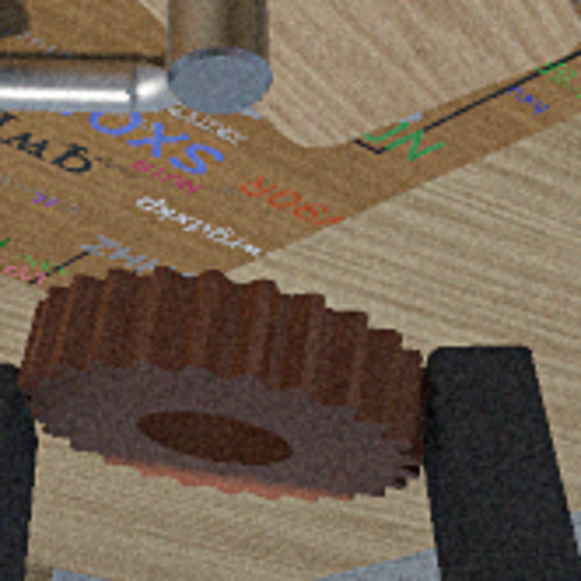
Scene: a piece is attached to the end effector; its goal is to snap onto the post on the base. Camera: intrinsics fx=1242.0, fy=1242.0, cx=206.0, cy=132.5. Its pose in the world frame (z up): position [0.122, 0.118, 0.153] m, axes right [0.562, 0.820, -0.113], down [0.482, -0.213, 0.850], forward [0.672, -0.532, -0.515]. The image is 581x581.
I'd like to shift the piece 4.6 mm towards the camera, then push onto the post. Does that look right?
No. Tilt the piece's rear end 11° right and 6° towards the camera, pivoting on its leading end. Then make that move, and guide it straight on.
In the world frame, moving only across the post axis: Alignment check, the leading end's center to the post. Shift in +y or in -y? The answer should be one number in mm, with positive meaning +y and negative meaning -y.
2.3
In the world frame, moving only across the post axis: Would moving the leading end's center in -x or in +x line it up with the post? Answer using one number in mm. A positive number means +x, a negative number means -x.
-4.0
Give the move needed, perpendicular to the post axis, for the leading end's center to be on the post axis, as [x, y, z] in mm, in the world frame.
[-4.0, 2.3, -0.4]
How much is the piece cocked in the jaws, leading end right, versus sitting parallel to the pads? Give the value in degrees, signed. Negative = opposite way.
11
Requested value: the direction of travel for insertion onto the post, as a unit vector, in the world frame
[0.00, -0.16, -0.99]
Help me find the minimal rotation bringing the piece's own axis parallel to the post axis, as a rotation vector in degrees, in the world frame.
[-13, 1, 0]
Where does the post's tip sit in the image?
(219, 86)
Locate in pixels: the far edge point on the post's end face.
(220, 114)
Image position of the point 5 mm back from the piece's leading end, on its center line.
(221, 398)
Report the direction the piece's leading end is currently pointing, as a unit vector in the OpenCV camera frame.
[0.18, -0.85, 0.50]
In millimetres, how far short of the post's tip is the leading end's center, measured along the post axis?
32.3 mm
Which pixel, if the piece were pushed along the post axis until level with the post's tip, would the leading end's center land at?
(222, 109)
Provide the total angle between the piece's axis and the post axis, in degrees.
13°
